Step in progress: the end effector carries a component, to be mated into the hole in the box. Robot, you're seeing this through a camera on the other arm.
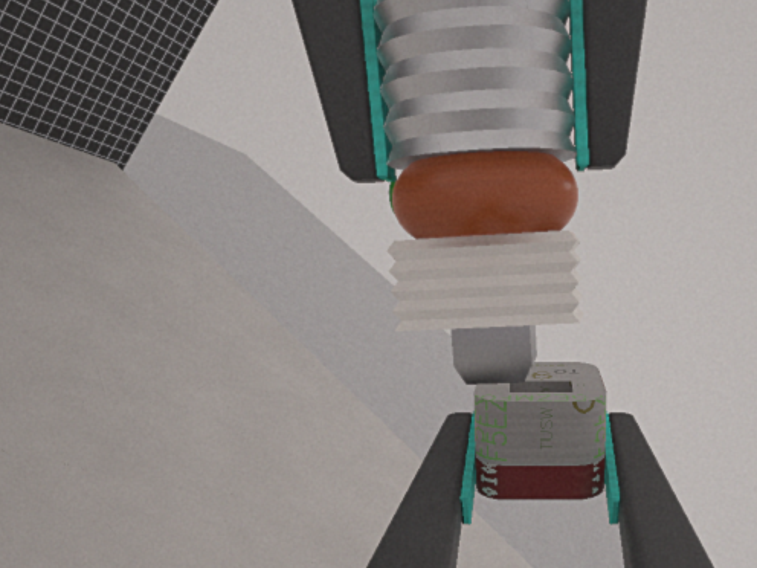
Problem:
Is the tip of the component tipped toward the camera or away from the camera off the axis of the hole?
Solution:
Toward
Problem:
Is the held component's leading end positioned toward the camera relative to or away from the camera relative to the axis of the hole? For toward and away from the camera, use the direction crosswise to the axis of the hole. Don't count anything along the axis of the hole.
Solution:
Toward
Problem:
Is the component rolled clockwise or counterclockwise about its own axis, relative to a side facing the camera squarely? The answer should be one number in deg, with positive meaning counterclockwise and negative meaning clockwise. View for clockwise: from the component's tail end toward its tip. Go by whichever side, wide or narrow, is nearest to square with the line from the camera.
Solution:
-9
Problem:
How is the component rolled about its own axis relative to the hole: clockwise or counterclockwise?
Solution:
Clockwise
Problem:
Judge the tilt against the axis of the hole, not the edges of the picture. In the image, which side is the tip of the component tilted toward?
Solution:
Right
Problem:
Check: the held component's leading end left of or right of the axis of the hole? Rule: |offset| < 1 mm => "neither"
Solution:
Left
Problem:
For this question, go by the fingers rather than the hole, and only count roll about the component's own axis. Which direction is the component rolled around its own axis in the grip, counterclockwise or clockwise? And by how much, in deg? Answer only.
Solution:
Clockwise, 5°
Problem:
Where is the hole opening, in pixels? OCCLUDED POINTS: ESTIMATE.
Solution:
(540, 386)
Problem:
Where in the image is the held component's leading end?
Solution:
(498, 380)
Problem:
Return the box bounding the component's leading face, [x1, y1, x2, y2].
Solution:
[466, 375, 528, 384]
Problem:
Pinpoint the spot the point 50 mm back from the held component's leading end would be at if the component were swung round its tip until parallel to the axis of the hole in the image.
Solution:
(492, 60)
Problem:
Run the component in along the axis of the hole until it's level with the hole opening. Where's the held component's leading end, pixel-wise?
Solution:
(498, 428)
